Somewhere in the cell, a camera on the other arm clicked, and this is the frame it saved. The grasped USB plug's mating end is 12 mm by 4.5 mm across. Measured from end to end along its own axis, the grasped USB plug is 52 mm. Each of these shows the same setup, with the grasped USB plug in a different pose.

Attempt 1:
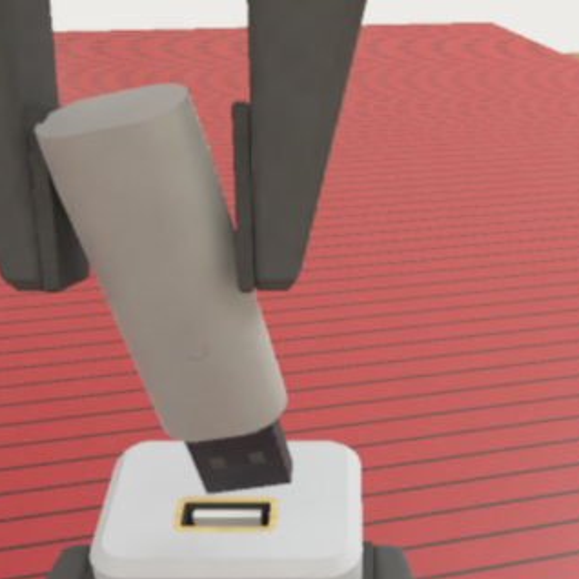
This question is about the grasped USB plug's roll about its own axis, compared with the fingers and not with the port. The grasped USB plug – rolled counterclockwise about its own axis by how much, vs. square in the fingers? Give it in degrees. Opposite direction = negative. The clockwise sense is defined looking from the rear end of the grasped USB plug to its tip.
-1
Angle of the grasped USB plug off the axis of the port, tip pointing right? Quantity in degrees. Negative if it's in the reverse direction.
11
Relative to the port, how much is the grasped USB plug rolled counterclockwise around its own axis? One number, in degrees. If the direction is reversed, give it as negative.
-1
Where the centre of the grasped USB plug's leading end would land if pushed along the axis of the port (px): [254, 517]
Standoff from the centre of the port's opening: 7.4 mm

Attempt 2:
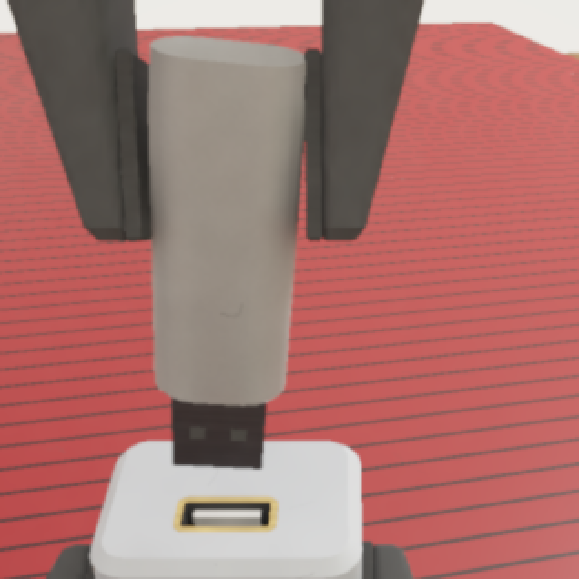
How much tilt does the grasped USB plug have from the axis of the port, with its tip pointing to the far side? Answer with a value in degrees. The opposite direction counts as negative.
-4
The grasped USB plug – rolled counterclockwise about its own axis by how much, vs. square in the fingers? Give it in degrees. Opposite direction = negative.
4
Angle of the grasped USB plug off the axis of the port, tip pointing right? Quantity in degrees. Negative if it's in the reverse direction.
-7
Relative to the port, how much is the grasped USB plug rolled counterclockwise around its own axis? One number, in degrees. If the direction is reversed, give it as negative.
3
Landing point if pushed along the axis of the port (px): [225, 514]
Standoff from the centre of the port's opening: 10.6 mm

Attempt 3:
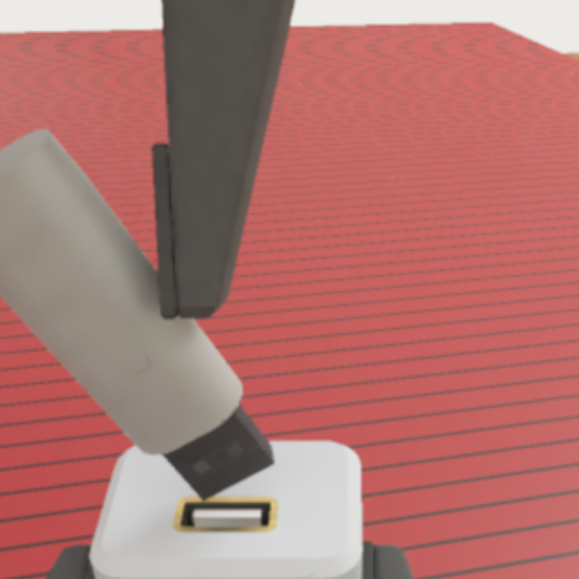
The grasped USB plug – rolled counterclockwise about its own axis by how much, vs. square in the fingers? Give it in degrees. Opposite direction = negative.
11
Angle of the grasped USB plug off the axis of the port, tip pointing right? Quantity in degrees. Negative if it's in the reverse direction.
26
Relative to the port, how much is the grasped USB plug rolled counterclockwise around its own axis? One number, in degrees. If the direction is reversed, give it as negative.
11
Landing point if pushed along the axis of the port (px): [240, 494]
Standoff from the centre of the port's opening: 4.1 mm

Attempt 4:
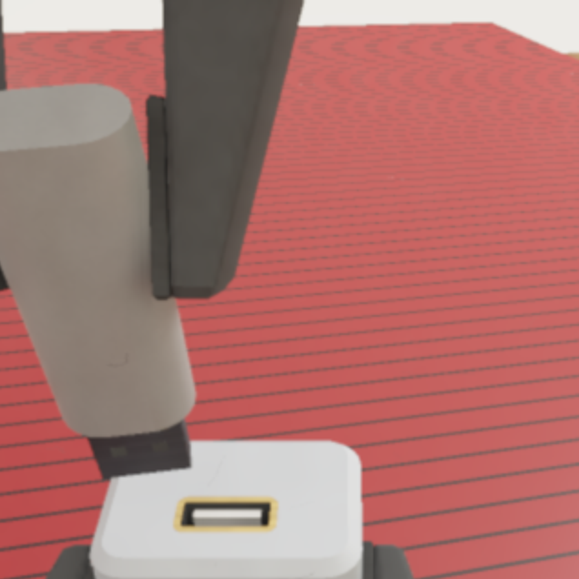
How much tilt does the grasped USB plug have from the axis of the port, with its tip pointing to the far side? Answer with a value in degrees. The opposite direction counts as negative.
11
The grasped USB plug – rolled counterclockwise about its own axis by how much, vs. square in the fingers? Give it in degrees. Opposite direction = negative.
12
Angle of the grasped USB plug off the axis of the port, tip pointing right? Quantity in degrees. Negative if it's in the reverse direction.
3
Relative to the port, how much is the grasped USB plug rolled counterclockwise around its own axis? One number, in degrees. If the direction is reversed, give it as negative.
8
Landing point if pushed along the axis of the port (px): [157, 514]
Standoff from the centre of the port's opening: 10.0 mm

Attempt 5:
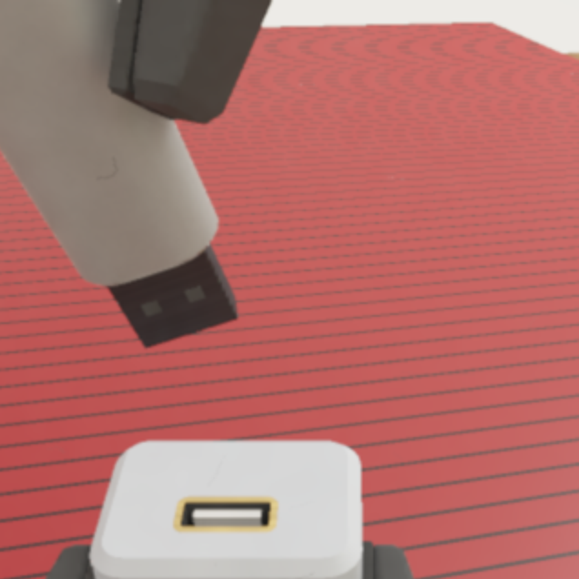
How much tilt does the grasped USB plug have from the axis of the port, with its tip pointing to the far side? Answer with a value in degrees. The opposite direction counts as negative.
8
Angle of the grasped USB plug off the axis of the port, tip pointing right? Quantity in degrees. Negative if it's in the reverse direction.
16
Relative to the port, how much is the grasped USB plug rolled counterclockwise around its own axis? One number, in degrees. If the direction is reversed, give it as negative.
9
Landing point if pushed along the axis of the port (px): [215, 507]
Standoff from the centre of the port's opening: 31.5 mm

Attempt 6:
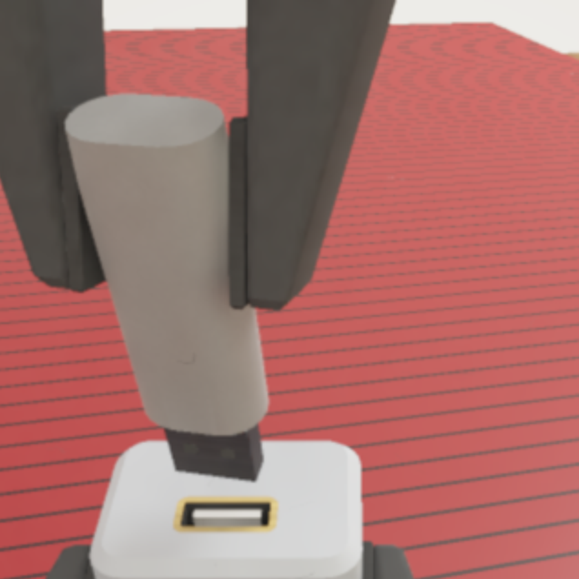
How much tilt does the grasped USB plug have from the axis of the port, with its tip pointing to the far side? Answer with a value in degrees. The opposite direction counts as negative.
6
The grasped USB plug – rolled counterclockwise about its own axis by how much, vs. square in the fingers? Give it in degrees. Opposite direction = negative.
0
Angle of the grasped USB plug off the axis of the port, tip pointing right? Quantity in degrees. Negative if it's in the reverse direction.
4
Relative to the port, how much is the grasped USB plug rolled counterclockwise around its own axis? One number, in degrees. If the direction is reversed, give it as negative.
-12
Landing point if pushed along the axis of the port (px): [224, 498]
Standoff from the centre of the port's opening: 6.4 mm

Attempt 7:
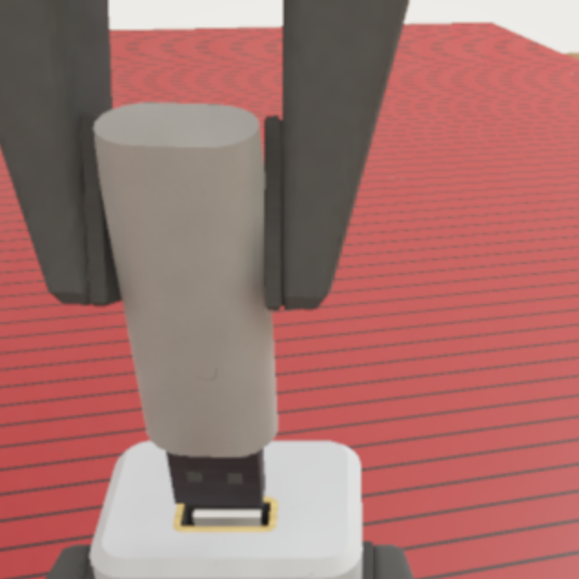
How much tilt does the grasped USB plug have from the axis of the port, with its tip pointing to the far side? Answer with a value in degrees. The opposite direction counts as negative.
3
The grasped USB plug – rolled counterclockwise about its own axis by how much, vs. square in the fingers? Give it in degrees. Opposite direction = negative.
0
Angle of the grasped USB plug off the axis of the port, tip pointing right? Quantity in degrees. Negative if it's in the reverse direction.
0
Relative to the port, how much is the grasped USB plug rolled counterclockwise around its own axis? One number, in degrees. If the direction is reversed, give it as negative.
-2
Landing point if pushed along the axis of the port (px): [224, 527]
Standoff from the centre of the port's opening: 6.3 mm
